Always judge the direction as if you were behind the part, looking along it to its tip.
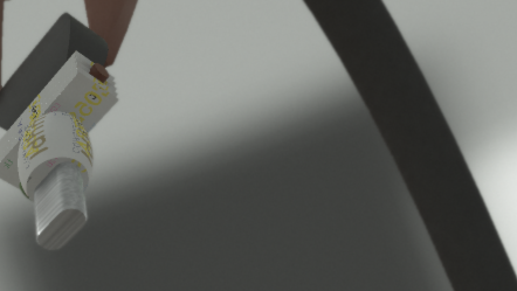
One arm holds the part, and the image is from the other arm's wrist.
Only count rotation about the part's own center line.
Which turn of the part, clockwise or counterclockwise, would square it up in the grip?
Counterclockwise
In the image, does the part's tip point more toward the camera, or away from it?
Toward
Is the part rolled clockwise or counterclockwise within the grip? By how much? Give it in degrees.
Clockwise, 28°
